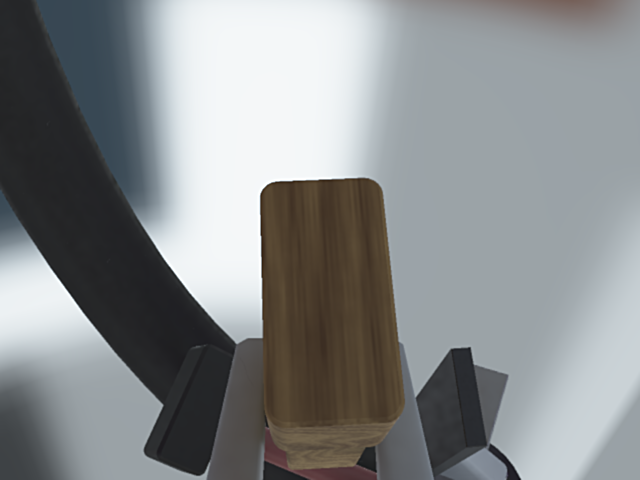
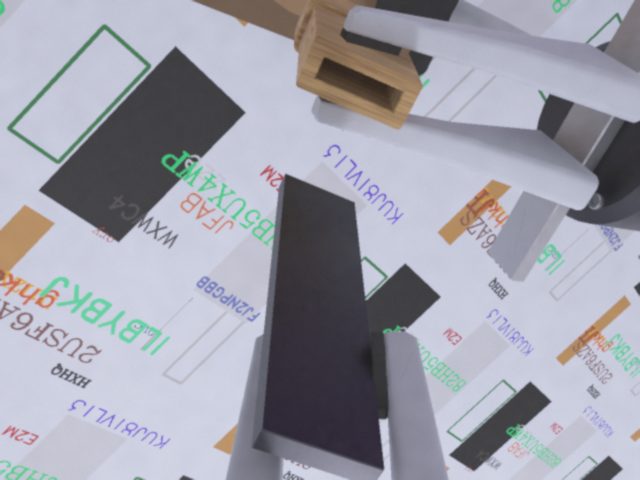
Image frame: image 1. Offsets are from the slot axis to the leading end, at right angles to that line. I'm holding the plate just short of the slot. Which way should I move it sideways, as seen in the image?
Left.

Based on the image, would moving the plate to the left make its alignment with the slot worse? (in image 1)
No

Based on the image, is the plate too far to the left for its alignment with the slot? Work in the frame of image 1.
No
